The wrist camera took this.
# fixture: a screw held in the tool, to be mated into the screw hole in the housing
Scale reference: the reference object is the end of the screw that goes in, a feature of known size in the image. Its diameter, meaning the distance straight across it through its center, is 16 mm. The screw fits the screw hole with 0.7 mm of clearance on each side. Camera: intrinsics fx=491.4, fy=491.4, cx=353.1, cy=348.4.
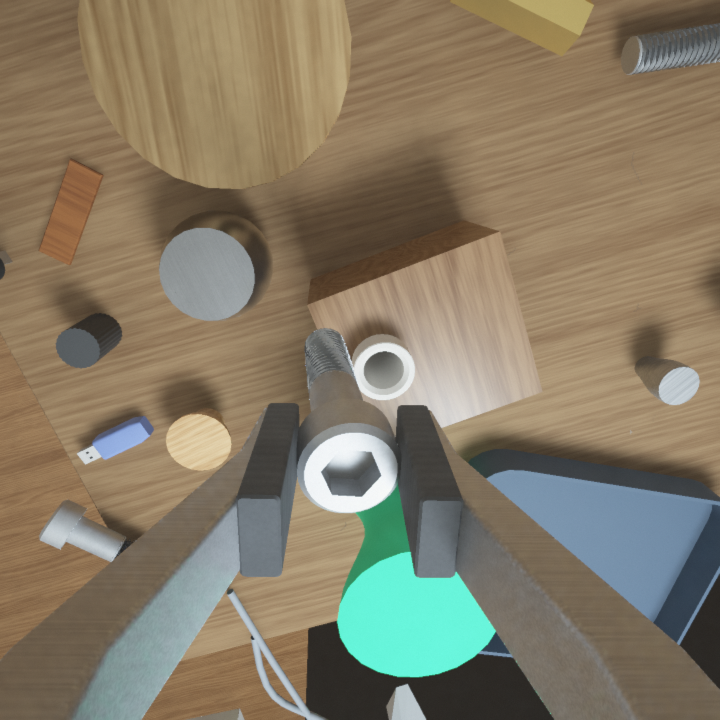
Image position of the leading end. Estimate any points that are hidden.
(324, 346)
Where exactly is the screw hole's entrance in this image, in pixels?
(384, 372)
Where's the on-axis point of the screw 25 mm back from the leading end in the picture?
(330, 373)
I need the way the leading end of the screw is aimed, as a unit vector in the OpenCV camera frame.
[-0.13, -0.36, 0.92]
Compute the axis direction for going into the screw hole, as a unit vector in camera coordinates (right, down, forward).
[-0.06, -0.33, 0.94]
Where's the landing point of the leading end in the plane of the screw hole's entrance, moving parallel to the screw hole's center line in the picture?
(324, 335)
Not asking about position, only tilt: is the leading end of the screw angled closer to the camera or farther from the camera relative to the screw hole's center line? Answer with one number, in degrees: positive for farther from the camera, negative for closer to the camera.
-3
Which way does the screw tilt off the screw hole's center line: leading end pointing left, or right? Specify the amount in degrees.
4° left
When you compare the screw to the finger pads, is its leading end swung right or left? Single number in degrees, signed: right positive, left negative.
-6
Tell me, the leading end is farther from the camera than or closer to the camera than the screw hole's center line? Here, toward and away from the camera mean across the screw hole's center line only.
Closer
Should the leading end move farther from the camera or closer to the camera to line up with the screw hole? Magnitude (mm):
21 mm farther
